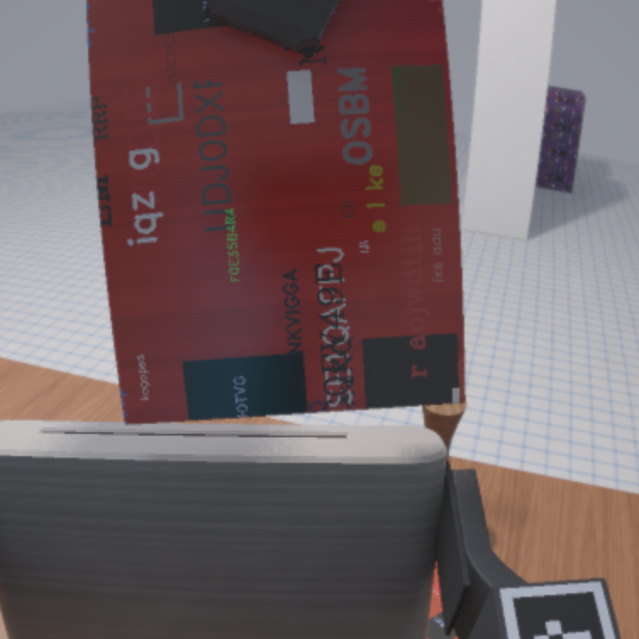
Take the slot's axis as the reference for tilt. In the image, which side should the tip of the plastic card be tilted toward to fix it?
Left

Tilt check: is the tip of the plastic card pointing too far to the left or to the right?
right

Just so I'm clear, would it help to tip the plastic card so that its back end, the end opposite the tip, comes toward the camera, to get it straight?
Yes

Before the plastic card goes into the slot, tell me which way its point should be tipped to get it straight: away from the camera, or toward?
Away

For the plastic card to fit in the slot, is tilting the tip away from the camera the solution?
Yes

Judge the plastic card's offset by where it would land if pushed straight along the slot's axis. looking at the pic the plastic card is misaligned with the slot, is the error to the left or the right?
to the right

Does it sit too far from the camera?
No.

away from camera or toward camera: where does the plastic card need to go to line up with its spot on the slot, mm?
away from camera, 11.5 mm

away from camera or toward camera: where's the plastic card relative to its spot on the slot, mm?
toward camera, 11.5 mm
